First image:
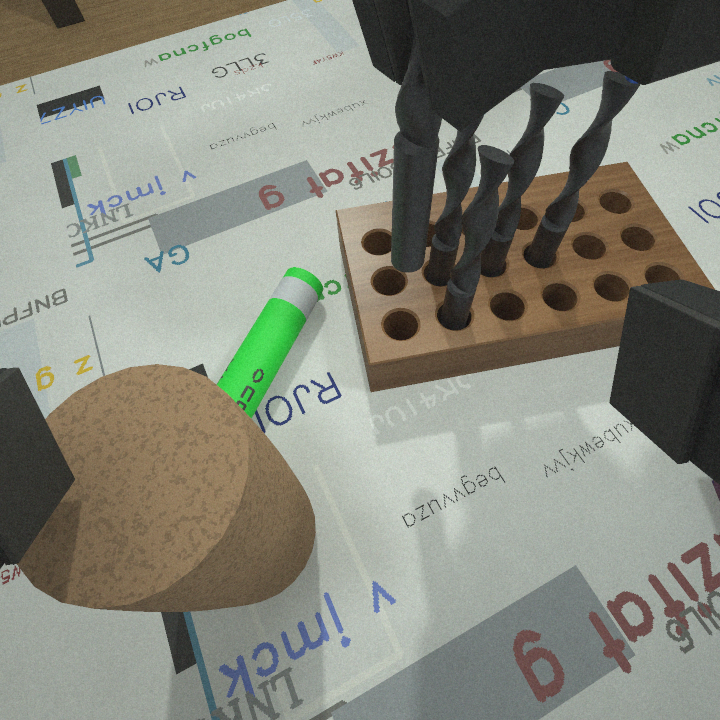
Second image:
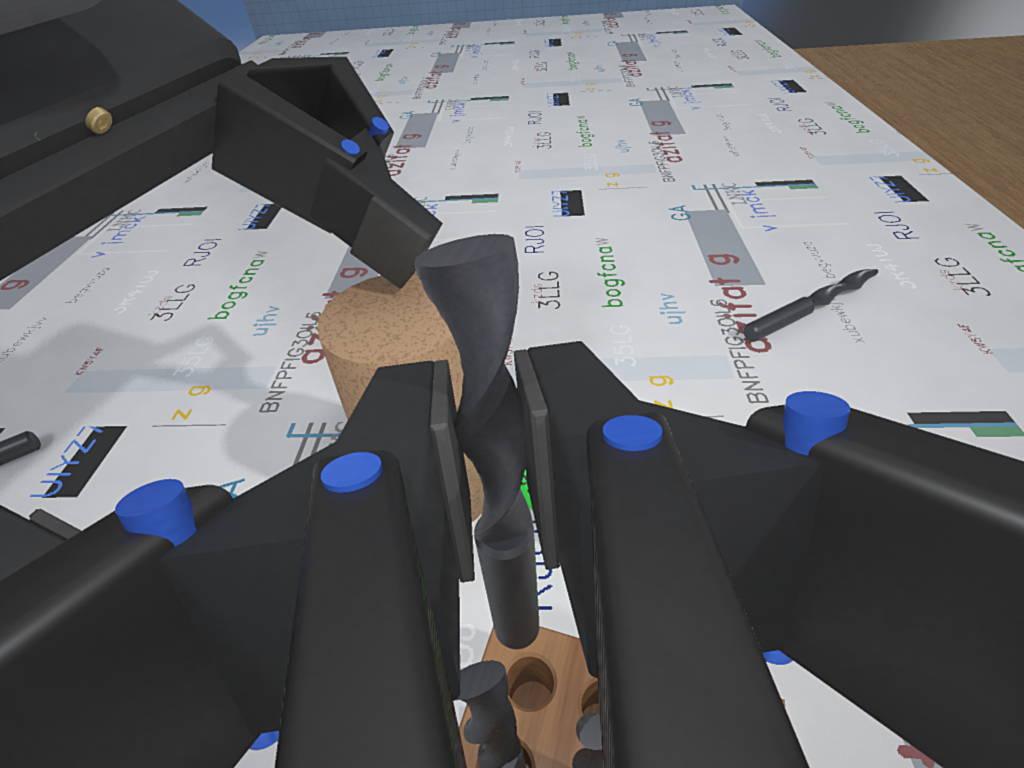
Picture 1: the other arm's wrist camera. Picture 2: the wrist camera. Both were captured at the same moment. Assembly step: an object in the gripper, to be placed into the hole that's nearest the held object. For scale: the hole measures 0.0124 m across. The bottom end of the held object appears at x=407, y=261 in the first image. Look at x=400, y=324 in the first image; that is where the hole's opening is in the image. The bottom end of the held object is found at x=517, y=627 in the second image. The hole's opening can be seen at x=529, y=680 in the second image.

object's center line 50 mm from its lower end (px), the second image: x=498, y=491
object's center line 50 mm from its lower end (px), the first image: x=420, y=87
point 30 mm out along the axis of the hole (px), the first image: x=404, y=270
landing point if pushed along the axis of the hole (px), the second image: x=524, y=680
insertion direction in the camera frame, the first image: [0.04, 0.46, 0.88]
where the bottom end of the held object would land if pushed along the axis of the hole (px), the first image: x=402, y=327
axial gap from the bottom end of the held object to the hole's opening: 35.5 mm
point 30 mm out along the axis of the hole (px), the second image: x=524, y=637
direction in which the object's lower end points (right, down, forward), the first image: [0.04, 0.46, 0.89]

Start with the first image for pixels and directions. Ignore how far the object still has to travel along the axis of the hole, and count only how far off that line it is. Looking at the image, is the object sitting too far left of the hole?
No
